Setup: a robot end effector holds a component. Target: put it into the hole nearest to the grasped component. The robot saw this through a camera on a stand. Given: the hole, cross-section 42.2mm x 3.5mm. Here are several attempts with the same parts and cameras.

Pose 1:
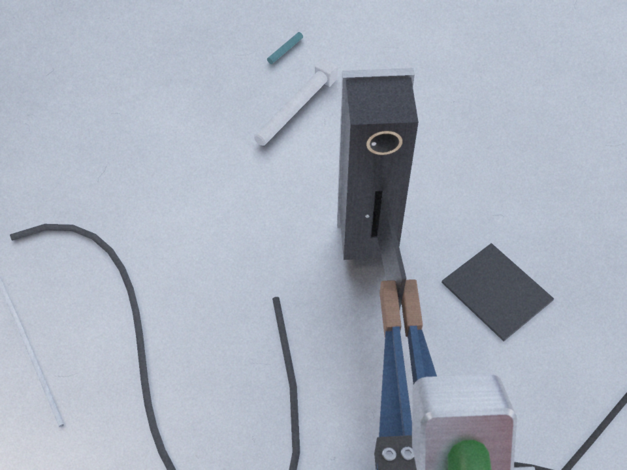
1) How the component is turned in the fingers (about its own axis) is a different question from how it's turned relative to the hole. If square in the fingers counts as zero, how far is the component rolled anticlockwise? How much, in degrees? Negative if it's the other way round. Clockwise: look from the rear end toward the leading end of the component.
0

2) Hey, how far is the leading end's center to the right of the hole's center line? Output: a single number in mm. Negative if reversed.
2.5

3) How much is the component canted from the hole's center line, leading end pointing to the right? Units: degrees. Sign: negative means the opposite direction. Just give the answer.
-5

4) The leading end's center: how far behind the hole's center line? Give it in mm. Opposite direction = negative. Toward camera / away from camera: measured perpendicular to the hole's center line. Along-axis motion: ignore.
-2.1

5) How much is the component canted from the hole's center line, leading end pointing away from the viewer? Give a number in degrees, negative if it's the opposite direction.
-3

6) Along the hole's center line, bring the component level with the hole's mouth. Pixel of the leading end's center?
(381, 212)

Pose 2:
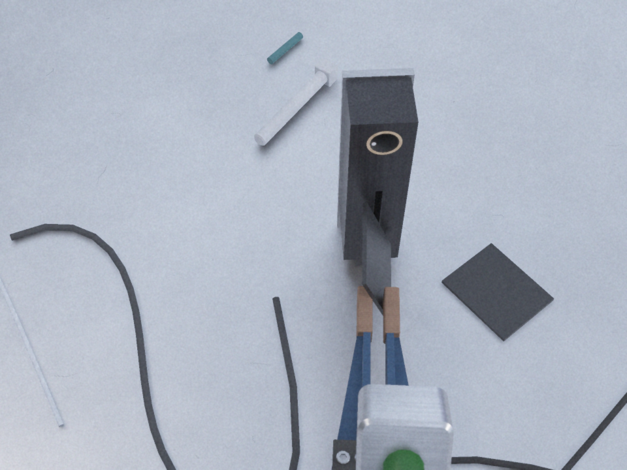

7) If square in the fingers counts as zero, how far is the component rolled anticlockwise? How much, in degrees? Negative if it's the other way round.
22

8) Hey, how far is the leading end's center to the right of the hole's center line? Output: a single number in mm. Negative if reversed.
-0.3

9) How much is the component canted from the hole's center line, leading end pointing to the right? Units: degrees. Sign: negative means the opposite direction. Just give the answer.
5

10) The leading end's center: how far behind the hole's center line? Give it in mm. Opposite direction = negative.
3.5

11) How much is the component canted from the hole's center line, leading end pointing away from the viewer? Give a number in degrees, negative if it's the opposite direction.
1

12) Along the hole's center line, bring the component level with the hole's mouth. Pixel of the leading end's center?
(376, 219)

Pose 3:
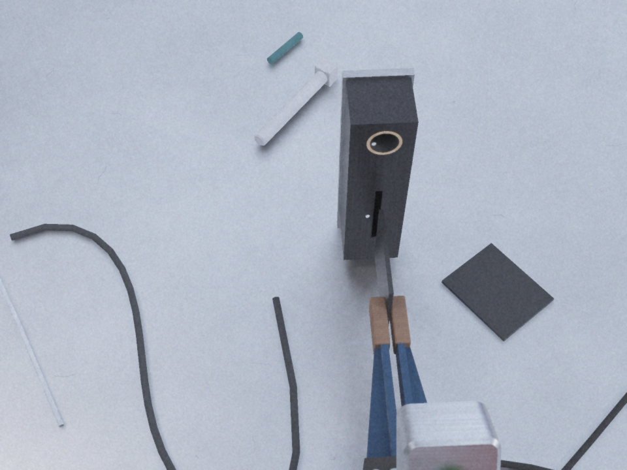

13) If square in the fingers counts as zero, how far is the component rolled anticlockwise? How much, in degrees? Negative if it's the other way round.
0

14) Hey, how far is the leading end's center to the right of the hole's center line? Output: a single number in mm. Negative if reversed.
0.0

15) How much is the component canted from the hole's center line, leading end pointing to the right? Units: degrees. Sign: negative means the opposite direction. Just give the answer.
0

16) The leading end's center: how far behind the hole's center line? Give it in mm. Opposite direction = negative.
0.0

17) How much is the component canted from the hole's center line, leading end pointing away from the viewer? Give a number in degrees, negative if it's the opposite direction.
0

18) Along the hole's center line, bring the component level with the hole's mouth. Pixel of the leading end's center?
(376, 215)

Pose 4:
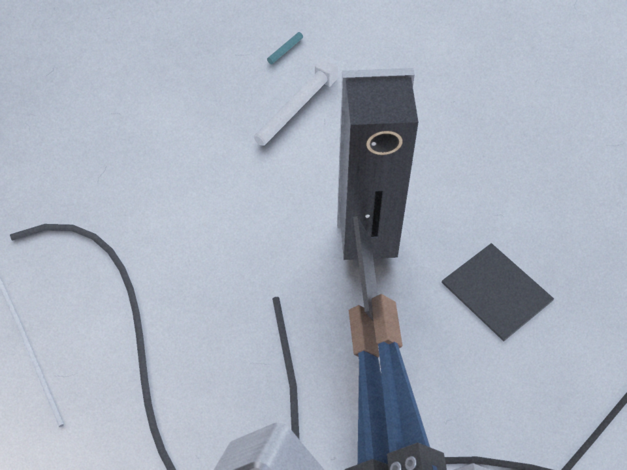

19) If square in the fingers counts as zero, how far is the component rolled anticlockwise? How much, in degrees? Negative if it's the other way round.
-25

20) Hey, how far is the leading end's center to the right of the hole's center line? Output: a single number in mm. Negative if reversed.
-8.4

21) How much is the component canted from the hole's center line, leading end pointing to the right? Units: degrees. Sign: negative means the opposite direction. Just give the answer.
-1

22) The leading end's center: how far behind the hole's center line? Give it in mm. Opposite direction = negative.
-2.3

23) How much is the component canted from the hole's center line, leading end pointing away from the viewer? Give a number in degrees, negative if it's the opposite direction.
-16

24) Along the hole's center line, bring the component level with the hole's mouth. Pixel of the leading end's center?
(360, 214)

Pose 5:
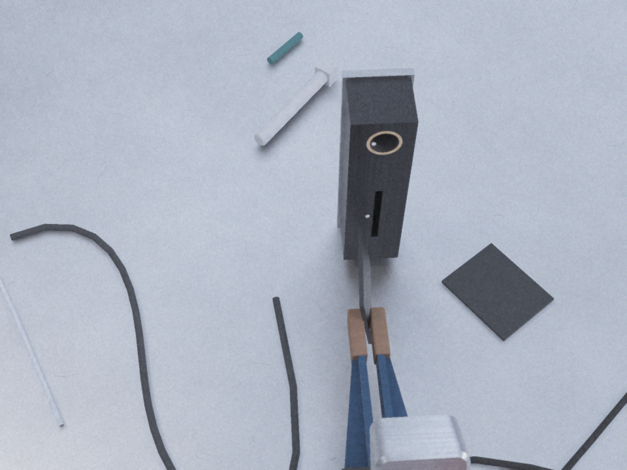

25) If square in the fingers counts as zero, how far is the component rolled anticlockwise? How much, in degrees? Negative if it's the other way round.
9

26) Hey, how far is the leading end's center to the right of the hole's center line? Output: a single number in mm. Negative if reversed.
-8.3

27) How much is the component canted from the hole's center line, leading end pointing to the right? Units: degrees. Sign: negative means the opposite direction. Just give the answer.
4

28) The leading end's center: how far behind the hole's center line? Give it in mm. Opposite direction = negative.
8.7

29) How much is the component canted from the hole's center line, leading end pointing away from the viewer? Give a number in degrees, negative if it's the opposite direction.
1

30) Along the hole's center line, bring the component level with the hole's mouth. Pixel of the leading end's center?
(362, 226)

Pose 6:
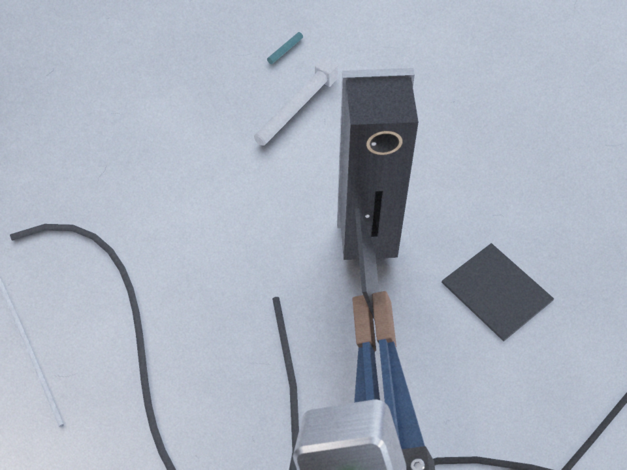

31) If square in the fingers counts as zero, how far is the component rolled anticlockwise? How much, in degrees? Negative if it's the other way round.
-2

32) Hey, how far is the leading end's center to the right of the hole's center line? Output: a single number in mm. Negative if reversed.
-6.9

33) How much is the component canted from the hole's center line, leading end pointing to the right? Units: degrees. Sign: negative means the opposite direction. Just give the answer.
1

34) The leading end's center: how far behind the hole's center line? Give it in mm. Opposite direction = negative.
0.4

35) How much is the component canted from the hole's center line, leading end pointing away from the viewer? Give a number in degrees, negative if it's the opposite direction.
0

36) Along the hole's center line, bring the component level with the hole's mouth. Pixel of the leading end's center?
(364, 217)

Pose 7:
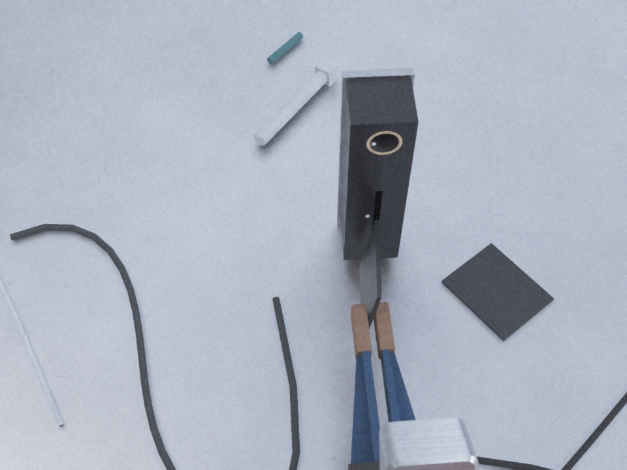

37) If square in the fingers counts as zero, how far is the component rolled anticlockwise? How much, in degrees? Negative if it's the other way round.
-9

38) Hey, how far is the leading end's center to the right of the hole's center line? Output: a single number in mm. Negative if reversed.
-5.9

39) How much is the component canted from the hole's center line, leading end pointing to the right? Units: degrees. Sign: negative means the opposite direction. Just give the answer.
4

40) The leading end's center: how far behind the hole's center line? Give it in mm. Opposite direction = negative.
15.7

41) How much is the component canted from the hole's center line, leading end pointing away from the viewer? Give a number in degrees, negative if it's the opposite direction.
6

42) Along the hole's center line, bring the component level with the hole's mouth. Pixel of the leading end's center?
(367, 232)

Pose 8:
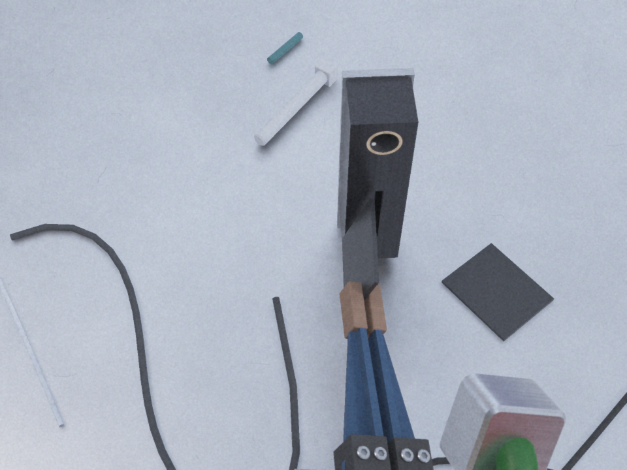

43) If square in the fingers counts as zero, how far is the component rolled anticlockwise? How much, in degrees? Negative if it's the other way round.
2

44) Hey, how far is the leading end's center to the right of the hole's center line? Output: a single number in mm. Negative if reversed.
-10.4

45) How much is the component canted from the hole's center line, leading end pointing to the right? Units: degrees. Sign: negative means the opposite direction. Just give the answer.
3

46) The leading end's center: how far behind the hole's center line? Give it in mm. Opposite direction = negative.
-1.9

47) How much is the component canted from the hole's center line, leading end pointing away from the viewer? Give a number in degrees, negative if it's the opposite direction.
-1

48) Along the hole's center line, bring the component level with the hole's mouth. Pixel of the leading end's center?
(357, 215)
